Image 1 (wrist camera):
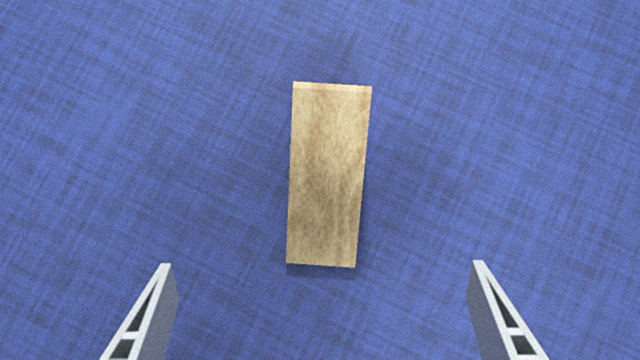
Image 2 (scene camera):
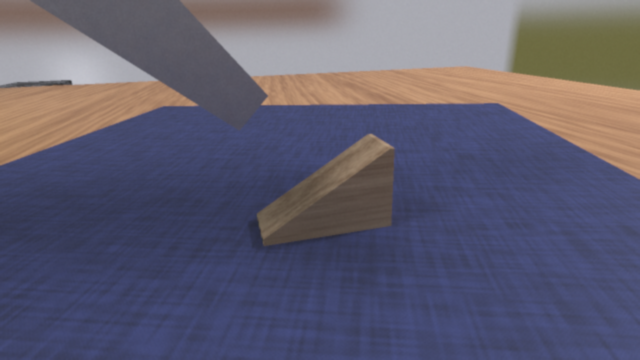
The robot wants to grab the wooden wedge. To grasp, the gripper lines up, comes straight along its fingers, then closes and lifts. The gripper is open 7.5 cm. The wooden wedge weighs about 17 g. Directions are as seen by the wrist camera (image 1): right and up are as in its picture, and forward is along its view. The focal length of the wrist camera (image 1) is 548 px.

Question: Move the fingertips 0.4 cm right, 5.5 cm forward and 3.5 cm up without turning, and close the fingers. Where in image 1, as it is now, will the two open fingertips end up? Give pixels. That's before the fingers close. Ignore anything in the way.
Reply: (228, 155) and (438, 153)

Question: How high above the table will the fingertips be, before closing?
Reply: 1.1 cm

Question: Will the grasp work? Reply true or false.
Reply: true
